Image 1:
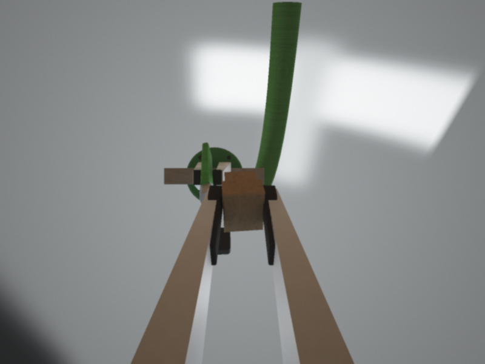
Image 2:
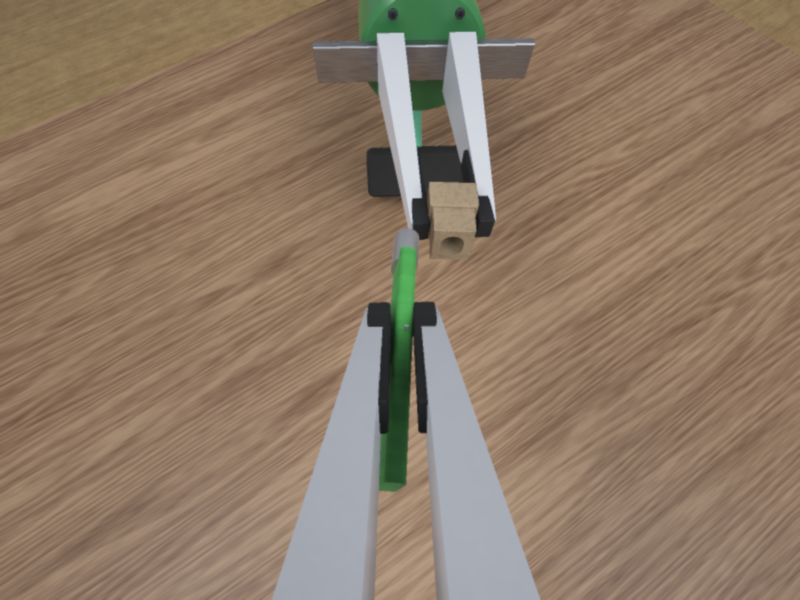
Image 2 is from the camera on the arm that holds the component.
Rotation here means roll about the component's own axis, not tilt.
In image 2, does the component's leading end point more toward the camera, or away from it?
Away
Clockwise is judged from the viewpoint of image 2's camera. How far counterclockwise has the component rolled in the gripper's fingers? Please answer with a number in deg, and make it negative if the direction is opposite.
-12
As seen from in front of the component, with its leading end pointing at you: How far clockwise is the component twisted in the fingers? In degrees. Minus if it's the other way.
-12
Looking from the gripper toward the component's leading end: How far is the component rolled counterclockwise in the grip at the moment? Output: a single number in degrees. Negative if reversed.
-12
